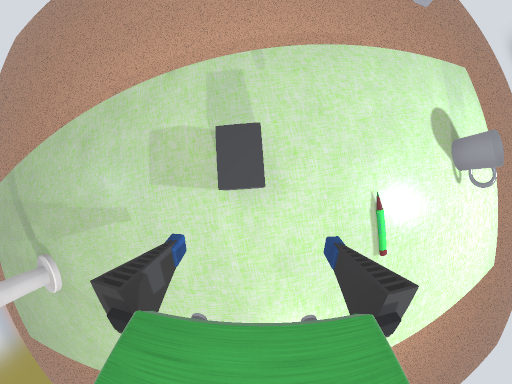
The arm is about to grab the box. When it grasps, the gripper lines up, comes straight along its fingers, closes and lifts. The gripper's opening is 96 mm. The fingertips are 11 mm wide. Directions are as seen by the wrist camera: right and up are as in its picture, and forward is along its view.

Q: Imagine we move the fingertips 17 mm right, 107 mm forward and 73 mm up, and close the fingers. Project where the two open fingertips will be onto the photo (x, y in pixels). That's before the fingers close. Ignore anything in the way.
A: [229, 160] and [308, 162]

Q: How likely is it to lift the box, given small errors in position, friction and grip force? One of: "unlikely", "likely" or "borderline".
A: unlikely
